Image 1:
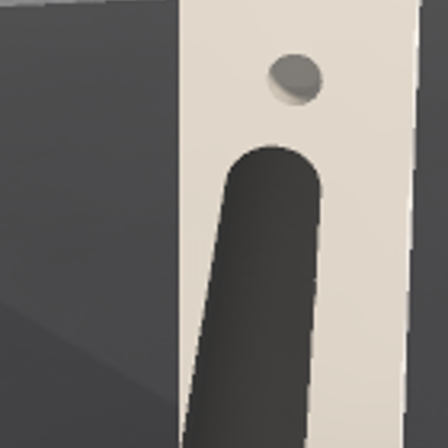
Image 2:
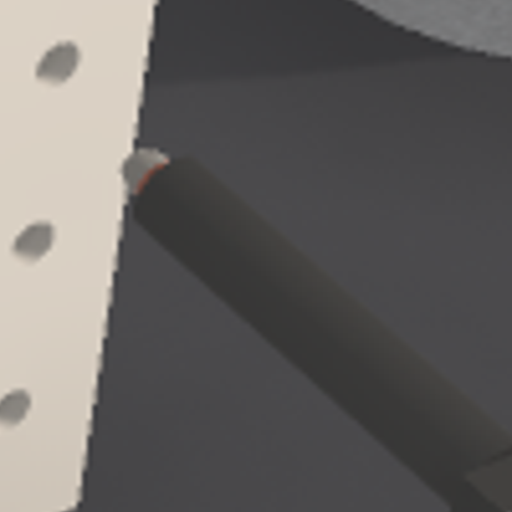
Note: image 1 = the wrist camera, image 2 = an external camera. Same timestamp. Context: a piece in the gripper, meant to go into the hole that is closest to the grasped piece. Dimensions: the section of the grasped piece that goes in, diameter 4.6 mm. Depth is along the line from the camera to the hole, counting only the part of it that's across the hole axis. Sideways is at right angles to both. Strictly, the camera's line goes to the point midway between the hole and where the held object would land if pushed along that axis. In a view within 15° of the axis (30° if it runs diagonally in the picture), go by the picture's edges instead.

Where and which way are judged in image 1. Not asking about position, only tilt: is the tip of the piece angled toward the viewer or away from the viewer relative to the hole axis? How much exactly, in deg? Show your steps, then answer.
Tip at (276, 162)
30 mm back along its center line: (254, 355)
If it were straight, that would be at (245, 320)
The difference has a component of 34.2 px away from the viewer
At about 12.51 px/mm, that's 34.2 / 12.51 = 2.7 mm
Its rear end leans asin(2.7 / 30) = 5° that way, so its tip points toward the viewer
Answer: 5° toward

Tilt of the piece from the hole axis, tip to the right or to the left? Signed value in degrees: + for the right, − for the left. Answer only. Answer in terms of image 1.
-2

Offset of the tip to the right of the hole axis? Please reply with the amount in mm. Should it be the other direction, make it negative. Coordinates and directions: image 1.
-0.3

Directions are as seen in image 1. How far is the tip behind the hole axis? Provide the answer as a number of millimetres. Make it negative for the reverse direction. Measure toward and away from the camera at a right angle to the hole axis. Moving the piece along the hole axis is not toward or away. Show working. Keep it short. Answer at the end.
Image 1: tip at (276, 162), hole at (294, 80)
Image 2: tip at (134, 162), hole at (57, 65)
Let g be the gap along the axis, d the offset away from image 1's camera, and s the offset to the right in image 1
s ≈ -0.3 mm
In image 1 it looks 7.5 mm out along the axis: 0.34 g + 0.94 d = 7.5
In image 2 it looks 11.3 mm out along the axis: 0.79 g + 0.36 d + 0.5 s = 11.3
Solving: g = 13.0 mm, d = 3.3 mm
Answer: 3.3

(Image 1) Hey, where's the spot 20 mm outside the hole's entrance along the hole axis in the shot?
(280, 159)

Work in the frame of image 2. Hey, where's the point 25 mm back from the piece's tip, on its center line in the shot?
(312, 321)

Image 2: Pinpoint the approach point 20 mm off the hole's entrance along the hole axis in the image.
(193, 170)

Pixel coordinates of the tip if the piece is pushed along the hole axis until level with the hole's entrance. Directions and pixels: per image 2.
(47, 94)

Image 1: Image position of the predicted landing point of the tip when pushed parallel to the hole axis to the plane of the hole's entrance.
(285, 111)
